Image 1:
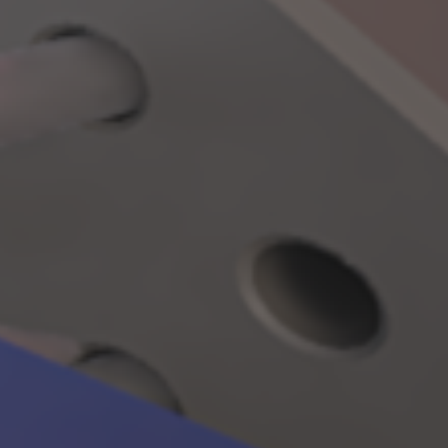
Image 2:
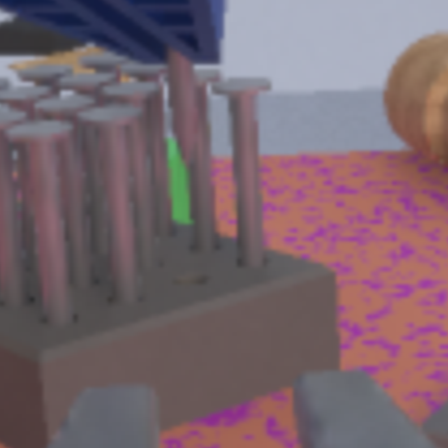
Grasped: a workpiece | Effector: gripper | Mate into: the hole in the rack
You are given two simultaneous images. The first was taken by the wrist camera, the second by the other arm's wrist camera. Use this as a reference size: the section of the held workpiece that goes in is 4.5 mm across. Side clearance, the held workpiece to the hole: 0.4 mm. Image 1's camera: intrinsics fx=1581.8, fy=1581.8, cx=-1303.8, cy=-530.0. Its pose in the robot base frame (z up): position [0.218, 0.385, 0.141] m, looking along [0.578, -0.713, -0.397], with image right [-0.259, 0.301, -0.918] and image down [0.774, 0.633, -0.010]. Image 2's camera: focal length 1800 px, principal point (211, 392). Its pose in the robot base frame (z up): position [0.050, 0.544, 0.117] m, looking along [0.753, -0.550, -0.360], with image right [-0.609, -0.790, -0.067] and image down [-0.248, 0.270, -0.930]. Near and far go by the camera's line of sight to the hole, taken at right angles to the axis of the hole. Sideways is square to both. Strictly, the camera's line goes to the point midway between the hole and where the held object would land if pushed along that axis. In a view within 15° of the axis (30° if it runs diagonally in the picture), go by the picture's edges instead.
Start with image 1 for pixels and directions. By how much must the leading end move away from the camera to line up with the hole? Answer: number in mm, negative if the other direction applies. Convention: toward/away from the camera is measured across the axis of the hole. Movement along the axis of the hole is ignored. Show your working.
Image 1: leading end at (71, 344), hole at (310, 296)
Image 2: leading end at (187, 169), hole at (190, 279)
Let g be the gap along the axis, d the offset away from image 1's camera, and s the offset downward in image 1
s ≈ -1.5 mm
In image 1 it looks 9.7 mm out along the axis: 0.47 g + 0.88 d + 0.01 s = 9.7
In image 2 it looks 17.8 mm out along the axis: 0.95 g + 0.26 d - 0.15 s = 17.8
Solving: g = 18.1 mm, d = 1.4 mm
Answer: -1.4
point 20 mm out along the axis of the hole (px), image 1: (98, 378)
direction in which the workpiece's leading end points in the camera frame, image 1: [0.94, 0.00, 0.35]
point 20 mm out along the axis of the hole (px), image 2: (182, 160)
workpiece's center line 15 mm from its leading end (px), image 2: (180, 76)
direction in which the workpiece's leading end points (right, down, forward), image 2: [0.06, 0.95, 0.31]
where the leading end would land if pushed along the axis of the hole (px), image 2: (195, 275)
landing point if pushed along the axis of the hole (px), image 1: (261, 275)
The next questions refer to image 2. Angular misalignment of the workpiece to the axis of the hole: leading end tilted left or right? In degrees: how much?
0°
